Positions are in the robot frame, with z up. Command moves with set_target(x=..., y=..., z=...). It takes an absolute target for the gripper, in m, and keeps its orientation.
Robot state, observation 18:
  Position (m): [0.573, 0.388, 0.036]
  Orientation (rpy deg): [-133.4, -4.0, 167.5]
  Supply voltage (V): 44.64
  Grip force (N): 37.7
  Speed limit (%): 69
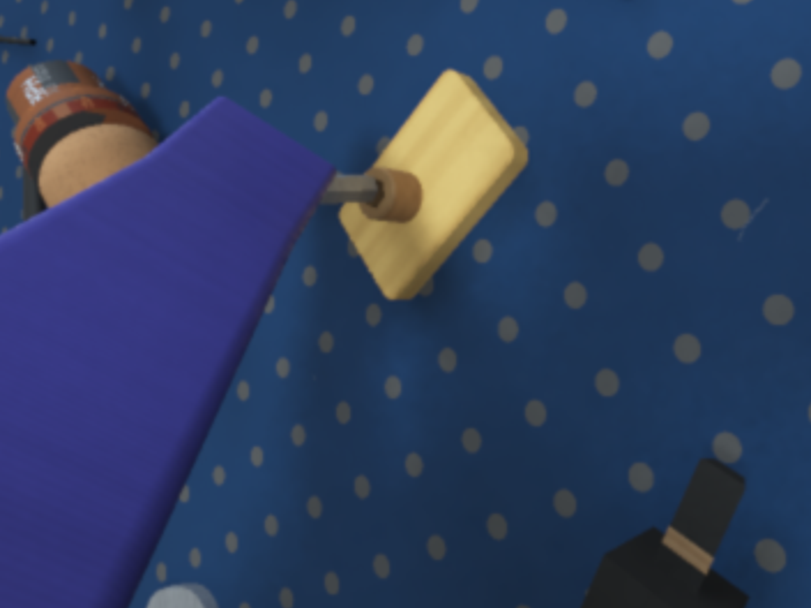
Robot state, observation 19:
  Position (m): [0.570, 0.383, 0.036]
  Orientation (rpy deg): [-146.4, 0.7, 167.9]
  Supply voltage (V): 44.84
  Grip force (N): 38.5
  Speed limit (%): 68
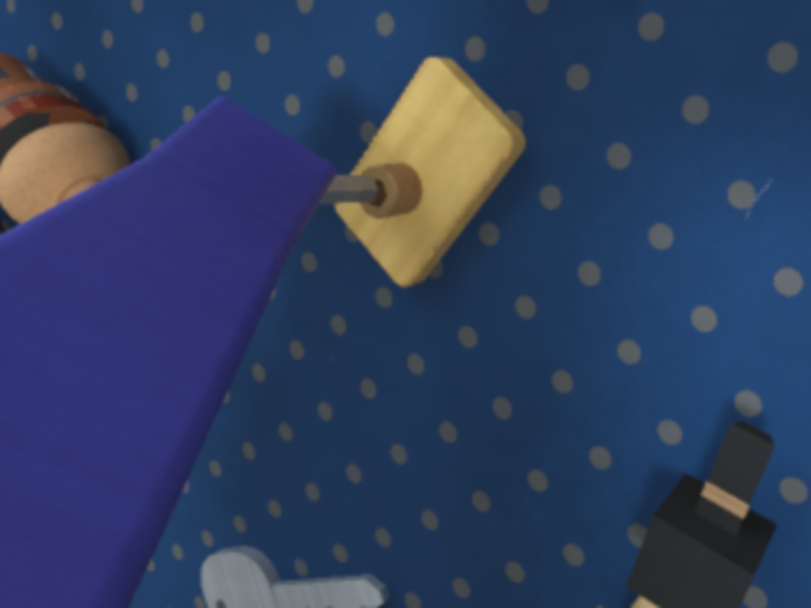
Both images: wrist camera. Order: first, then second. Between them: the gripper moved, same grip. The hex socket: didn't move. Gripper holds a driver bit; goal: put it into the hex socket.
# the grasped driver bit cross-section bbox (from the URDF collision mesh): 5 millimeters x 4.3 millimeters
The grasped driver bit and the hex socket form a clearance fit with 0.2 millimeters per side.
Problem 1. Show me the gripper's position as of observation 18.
[0.573, 0.388, 0.036]
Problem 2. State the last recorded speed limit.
68%
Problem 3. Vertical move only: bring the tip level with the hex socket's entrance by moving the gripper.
set_target(x=0.570, y=0.383, z=0.036)
